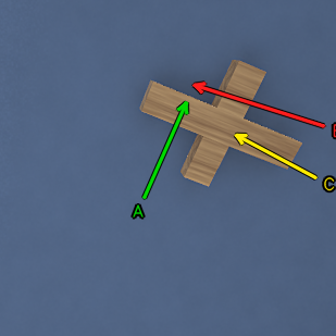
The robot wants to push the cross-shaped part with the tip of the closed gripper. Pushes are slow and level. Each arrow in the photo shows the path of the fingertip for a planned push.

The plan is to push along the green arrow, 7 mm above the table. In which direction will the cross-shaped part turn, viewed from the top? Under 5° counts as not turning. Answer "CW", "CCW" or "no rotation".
CW
